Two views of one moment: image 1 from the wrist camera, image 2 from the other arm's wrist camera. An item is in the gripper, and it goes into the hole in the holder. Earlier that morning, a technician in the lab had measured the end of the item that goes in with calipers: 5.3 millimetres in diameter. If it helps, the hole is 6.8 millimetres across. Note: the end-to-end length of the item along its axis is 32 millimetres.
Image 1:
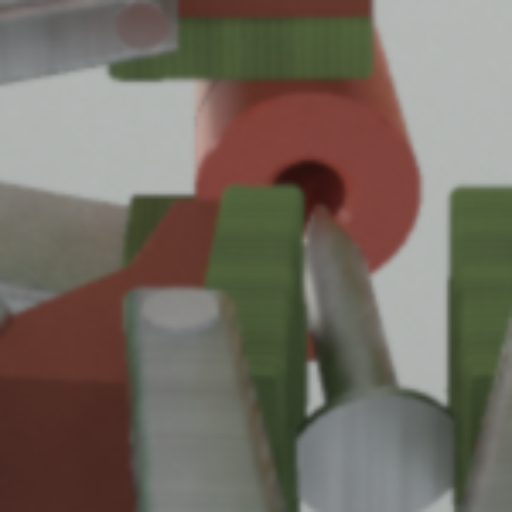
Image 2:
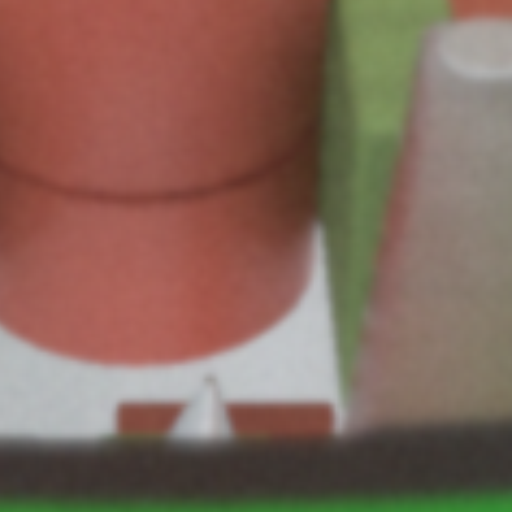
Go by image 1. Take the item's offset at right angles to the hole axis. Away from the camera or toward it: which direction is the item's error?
Toward the camera.
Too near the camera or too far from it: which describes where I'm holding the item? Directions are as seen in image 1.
Too near the camera.
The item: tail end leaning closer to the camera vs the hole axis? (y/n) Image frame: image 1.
No
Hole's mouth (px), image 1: (308, 198)
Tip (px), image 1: (318, 208)
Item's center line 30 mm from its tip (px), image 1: (374, 447)
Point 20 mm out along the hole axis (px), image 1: (326, 315)
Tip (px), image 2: (210, 380)
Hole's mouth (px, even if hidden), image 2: (137, 256)
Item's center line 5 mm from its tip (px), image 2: (202, 434)
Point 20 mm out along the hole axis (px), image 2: (138, 492)
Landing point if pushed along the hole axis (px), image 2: (213, 254)
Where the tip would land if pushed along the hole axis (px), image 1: (310, 155)
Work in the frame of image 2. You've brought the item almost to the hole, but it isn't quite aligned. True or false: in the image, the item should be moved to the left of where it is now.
True
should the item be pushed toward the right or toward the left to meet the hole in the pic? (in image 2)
toward the left
